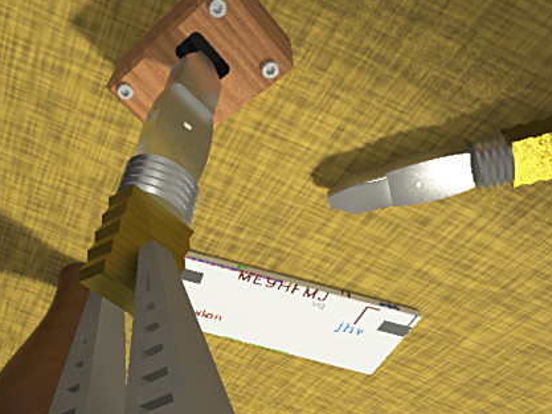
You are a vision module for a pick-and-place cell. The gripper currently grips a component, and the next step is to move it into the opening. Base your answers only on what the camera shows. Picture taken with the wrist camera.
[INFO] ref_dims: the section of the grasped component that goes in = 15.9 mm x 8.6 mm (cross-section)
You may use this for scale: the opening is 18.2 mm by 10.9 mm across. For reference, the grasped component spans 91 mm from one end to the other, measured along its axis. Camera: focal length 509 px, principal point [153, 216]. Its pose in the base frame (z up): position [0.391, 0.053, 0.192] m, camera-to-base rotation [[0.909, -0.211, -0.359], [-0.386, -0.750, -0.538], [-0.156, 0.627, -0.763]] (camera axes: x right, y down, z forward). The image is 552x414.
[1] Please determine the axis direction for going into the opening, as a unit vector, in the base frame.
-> [0.00, 0.00, -1.00]
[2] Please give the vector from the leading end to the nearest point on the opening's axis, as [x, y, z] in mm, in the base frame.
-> [-0.4, -0.5, 0.0]
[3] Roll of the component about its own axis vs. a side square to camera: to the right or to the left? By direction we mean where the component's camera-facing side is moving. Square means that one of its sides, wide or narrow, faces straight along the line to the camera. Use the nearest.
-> Right
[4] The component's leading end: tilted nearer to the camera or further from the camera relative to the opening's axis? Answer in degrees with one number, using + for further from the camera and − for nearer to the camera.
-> -14.1
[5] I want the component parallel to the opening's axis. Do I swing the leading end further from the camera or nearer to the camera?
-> Further
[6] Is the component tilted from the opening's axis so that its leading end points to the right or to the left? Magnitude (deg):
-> 4.0 deg right
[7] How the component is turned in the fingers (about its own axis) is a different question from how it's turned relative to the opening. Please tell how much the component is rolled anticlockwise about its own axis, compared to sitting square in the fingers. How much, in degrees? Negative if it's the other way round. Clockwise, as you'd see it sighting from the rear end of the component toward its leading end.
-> 0.6
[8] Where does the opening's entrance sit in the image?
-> [202, 60]
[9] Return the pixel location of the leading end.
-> [203, 59]
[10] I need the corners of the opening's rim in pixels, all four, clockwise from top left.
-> [172, 50], [196, 28], [233, 69], [208, 89]
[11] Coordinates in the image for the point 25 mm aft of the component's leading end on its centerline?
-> [186, 108]
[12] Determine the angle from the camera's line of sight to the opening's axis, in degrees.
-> 22.5
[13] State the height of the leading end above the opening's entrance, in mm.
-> 0.8
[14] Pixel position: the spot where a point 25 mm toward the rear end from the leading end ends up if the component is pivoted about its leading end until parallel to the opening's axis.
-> [196, 92]
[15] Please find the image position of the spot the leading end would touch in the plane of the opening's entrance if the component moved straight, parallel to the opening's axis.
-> [203, 58]
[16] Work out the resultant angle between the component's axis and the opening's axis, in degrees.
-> 14.7
